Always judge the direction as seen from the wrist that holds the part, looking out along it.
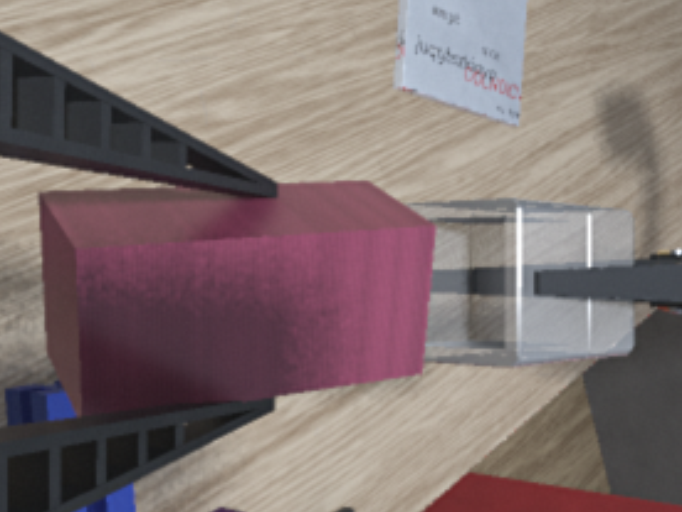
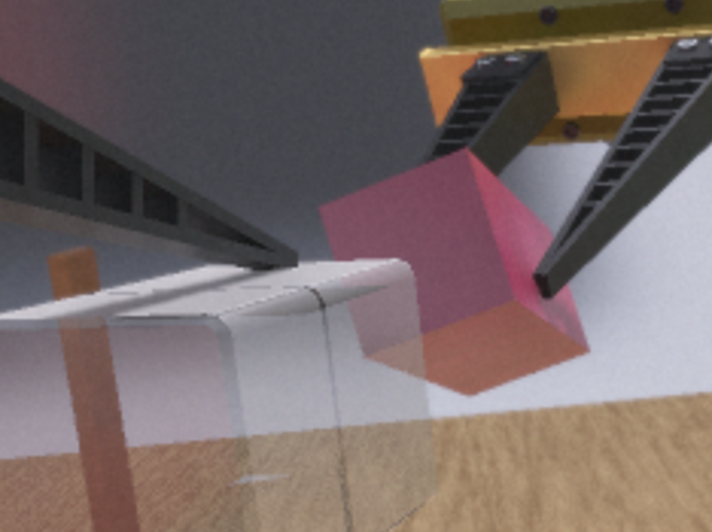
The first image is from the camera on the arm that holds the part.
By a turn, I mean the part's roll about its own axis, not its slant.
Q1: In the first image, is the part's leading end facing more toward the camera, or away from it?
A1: Away
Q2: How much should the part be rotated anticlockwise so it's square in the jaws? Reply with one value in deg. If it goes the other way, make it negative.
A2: +21
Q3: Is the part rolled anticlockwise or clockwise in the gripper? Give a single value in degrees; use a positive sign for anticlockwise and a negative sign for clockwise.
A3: -21
